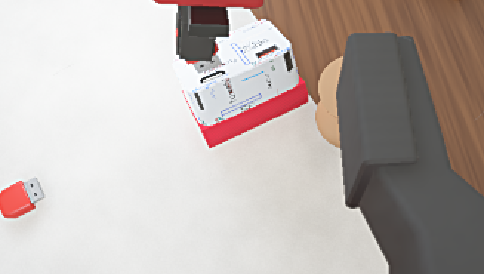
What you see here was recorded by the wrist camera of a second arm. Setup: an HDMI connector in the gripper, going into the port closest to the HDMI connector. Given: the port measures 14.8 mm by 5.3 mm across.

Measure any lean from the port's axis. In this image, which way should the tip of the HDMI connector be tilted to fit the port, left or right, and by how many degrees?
Left, 9 degrees
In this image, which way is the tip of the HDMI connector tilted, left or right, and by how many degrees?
Right, 9 degrees
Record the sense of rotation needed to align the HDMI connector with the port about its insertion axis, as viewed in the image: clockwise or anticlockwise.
anticlockwise
